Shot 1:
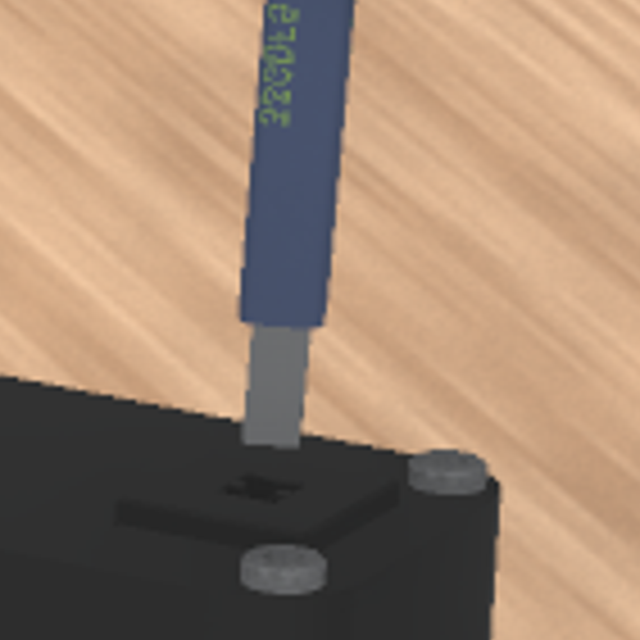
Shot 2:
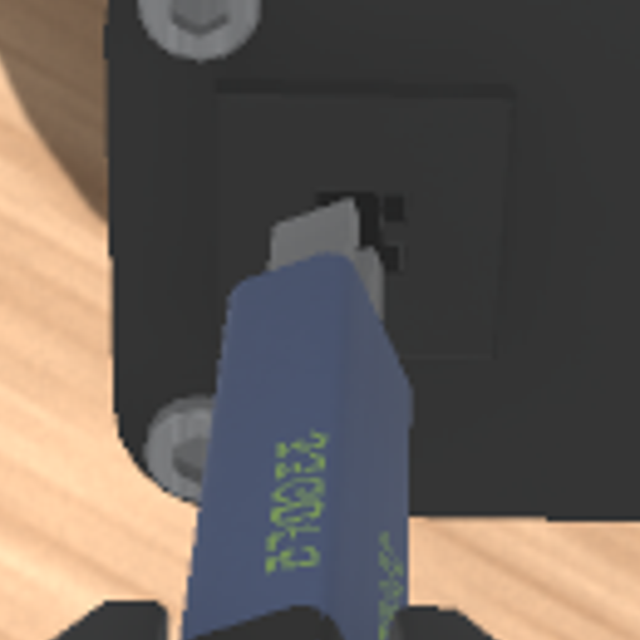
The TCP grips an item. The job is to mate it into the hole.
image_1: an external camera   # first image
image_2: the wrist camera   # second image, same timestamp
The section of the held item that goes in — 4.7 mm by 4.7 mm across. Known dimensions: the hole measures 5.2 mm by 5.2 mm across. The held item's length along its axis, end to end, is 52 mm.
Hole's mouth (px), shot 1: (260, 488)
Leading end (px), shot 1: (272, 436)
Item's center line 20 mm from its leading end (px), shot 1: (291, 213)
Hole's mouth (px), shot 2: (360, 234)
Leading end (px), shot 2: (328, 244)
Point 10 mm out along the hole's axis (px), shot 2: (362, 319)
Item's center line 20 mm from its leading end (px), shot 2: (313, 431)
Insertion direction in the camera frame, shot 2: [0.00, -0.54, 0.84]
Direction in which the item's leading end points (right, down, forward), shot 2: [0.04, -0.53, 0.85]
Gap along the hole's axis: 5.6 mm
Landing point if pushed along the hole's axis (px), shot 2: (328, 198)
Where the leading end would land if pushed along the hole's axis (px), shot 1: (268, 499)
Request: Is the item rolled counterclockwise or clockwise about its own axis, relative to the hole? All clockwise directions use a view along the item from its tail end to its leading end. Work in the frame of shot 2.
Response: Counterclockwise
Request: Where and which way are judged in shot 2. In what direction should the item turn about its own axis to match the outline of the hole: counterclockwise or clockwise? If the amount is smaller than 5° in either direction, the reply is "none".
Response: Clockwise
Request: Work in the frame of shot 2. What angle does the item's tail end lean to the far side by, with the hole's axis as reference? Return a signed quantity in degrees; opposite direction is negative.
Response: -1
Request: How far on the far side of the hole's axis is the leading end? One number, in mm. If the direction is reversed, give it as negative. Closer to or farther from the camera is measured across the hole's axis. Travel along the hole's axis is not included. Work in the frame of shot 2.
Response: -2.4
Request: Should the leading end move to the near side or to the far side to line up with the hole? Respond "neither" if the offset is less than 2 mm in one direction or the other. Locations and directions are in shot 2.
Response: Far side
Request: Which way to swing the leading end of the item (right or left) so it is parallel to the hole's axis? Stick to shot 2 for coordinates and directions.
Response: Left
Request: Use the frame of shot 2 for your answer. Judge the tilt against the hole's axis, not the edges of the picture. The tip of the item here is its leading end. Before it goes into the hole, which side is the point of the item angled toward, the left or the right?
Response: It's angled toward the right.
